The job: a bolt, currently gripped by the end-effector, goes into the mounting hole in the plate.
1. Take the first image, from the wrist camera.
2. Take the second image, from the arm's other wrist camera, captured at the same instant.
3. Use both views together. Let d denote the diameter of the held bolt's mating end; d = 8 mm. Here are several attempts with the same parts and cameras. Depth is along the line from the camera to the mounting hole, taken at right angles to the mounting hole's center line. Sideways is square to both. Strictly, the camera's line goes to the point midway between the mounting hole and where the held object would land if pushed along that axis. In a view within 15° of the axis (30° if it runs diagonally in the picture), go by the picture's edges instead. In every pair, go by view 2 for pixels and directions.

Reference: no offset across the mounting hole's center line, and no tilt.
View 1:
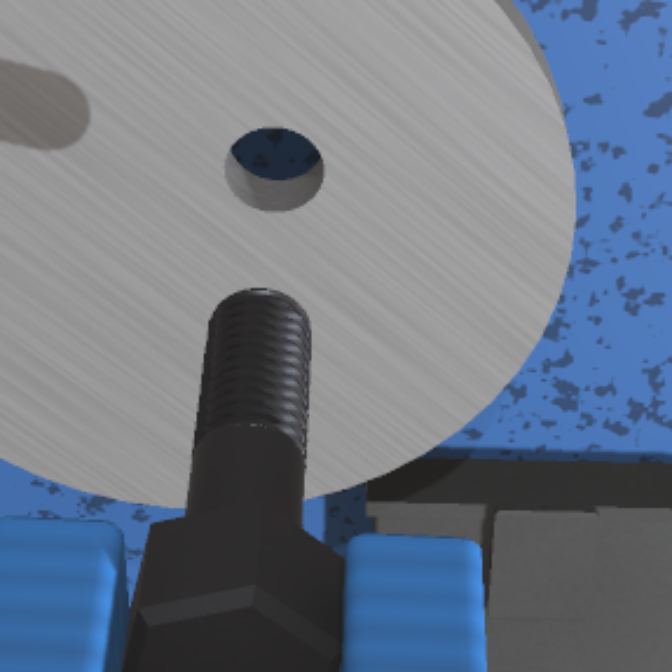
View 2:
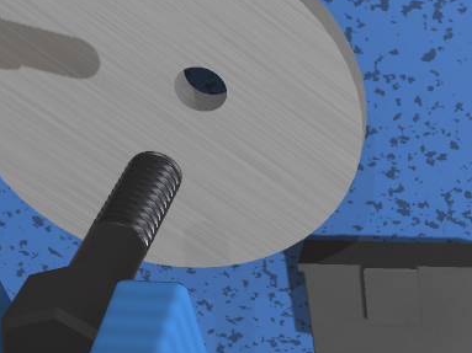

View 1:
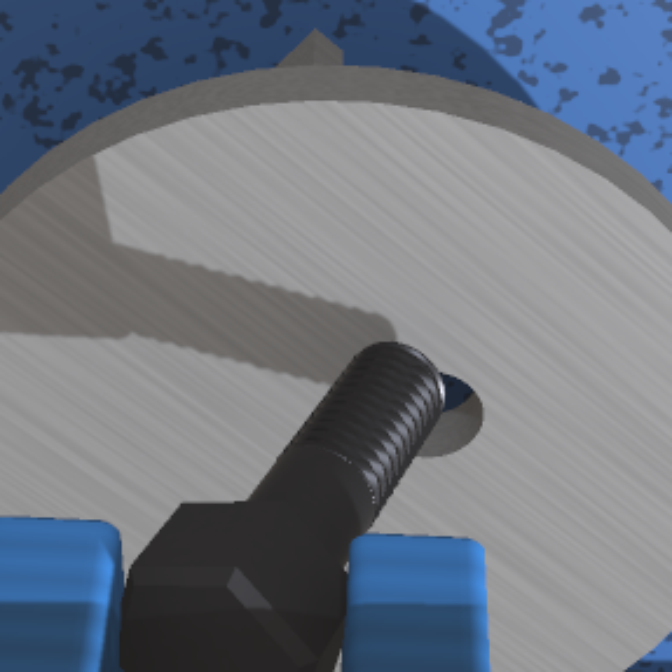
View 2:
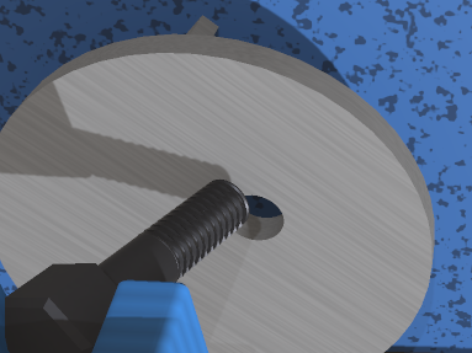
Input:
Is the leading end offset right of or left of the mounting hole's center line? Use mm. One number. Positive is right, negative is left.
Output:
-4

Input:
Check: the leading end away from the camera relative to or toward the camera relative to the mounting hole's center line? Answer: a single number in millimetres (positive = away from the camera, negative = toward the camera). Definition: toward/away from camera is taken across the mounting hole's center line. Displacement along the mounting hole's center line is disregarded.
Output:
-4
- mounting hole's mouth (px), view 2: (254, 218)

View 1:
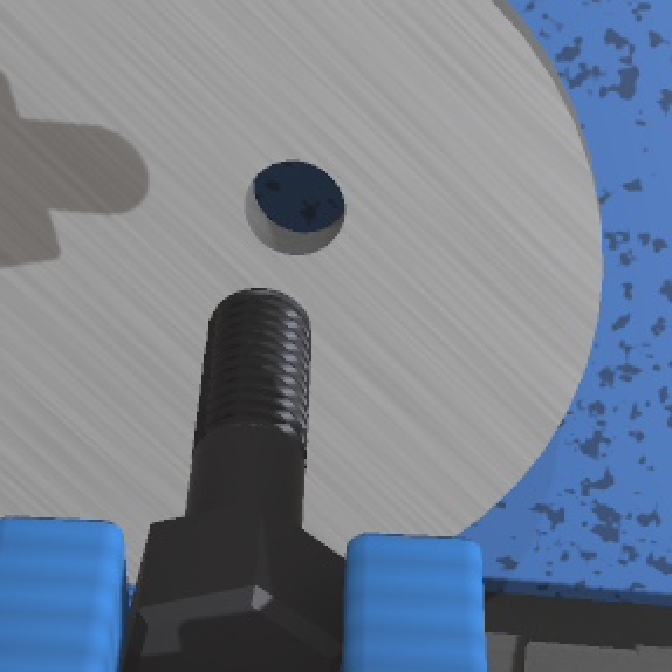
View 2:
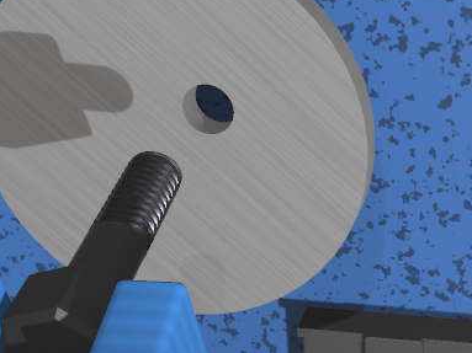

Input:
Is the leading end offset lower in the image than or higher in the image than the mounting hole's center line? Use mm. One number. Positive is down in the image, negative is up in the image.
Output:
2

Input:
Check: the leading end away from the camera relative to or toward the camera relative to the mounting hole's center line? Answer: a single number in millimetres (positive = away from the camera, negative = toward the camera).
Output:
2
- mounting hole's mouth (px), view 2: (208, 109)

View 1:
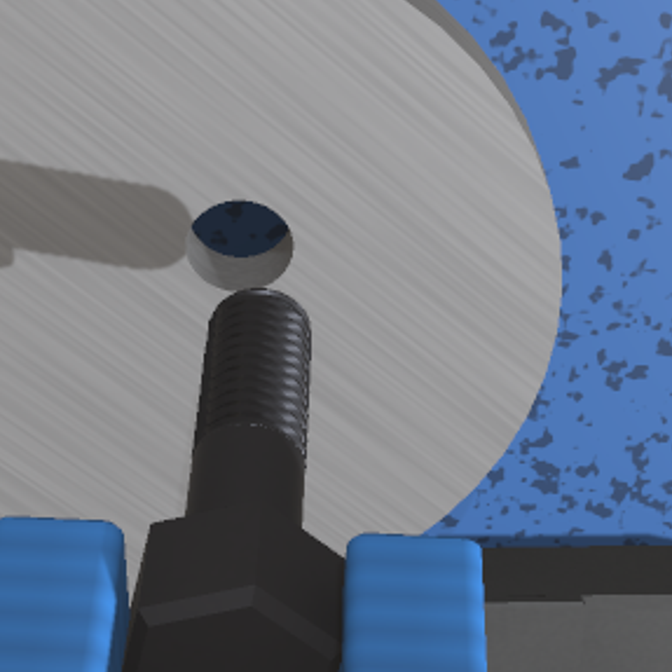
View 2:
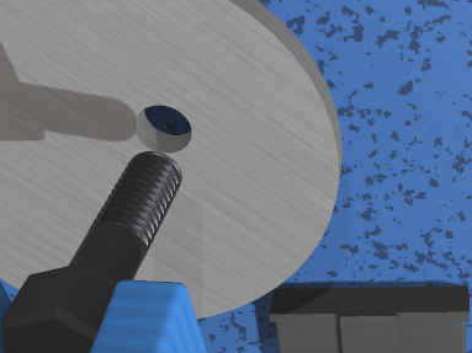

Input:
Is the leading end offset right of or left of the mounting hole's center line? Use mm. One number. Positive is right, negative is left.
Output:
2

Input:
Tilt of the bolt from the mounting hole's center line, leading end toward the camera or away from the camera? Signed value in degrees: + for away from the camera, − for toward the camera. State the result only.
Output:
-4
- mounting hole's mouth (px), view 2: (163, 129)
